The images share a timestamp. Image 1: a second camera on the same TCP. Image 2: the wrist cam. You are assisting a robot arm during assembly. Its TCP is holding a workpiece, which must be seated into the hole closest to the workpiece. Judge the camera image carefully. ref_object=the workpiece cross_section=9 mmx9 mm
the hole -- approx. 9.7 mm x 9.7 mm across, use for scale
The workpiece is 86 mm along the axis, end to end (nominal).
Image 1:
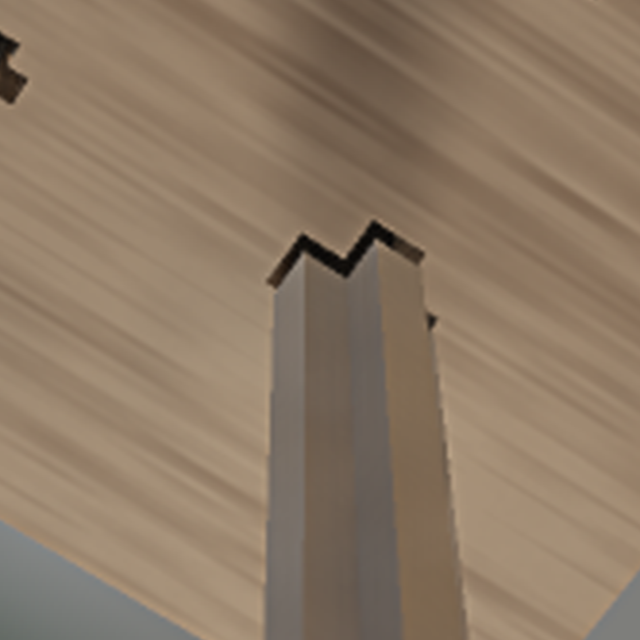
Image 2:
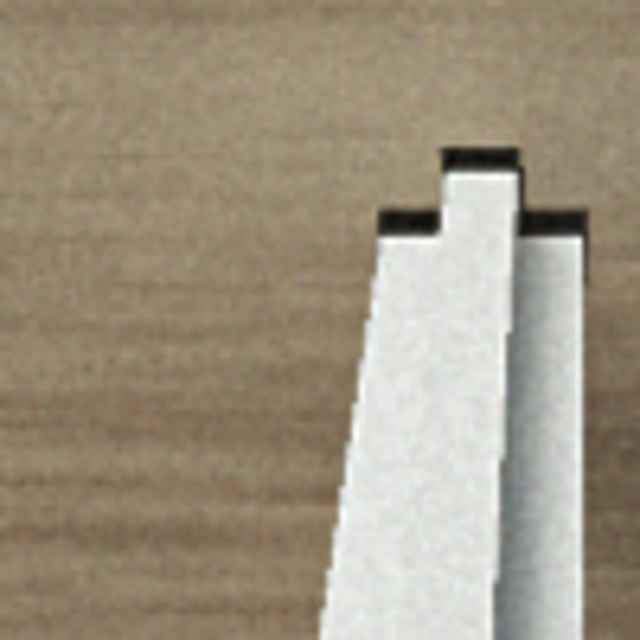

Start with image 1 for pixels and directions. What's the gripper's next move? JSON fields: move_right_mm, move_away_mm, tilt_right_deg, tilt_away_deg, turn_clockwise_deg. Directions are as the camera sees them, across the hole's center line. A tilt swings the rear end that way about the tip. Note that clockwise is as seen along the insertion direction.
{"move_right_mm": -0.1, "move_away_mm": 0.1, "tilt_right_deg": 0, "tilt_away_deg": 0, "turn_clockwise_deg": 0}
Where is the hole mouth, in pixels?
(352, 300)
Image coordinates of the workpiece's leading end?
(354, 314)
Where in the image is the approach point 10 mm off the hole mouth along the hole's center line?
(355, 373)
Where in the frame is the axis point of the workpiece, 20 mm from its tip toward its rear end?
(361, 473)
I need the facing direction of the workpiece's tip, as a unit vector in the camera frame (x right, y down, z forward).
[0.00, -0.30, 0.95]
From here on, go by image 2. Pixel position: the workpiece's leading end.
(482, 268)
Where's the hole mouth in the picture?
(482, 249)
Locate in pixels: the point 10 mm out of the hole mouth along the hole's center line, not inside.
(477, 322)
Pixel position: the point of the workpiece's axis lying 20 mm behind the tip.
(470, 429)
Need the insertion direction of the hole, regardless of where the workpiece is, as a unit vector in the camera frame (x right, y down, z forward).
[0.00, -0.45, 0.89]
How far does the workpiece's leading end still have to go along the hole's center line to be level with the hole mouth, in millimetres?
2 mm
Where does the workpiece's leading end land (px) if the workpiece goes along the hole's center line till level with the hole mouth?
(483, 252)
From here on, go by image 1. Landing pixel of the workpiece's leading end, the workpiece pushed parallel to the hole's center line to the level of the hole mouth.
(353, 298)
